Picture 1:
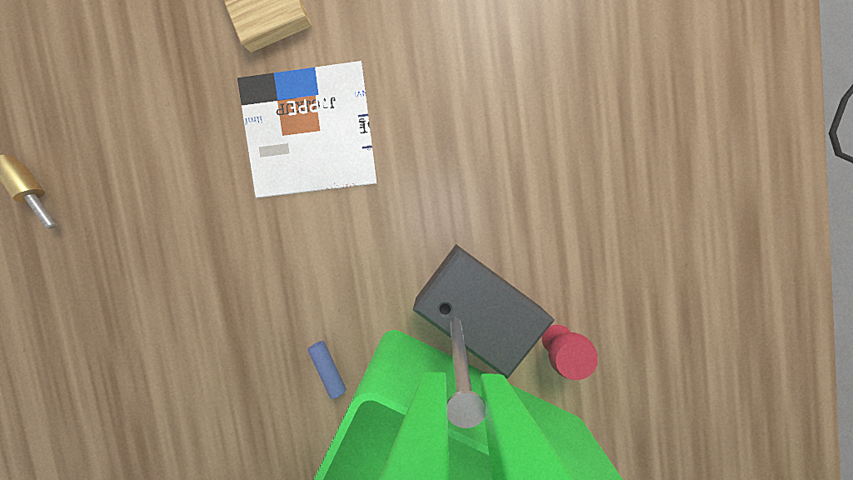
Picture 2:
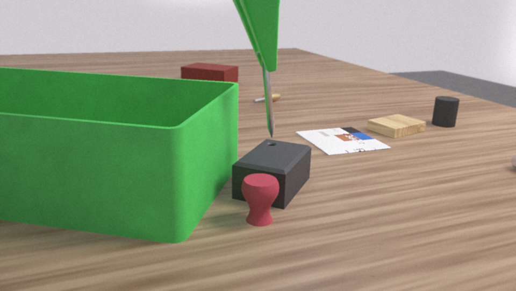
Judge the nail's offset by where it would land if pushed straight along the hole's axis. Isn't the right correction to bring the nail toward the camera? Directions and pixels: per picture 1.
Yes

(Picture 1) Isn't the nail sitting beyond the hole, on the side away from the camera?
Yes

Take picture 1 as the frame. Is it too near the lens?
No

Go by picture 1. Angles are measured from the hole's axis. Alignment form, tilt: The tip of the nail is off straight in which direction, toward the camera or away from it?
The tip is off straight by 7° toward the camera.

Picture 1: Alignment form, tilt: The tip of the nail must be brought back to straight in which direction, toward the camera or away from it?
The tip must be brought back 7° away from the camera.

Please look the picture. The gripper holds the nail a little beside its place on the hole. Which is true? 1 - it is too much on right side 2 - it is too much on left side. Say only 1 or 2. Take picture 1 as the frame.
1
